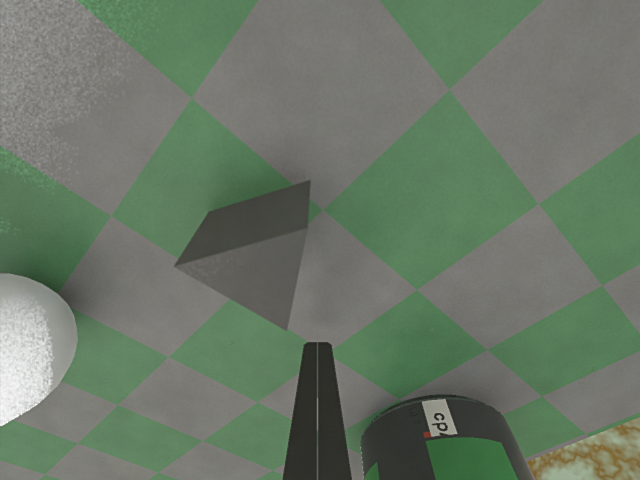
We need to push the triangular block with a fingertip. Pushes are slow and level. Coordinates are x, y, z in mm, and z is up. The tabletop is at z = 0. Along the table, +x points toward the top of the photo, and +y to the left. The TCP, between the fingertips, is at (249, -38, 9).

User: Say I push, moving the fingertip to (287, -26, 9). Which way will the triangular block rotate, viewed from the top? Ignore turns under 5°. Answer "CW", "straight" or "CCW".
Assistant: straight
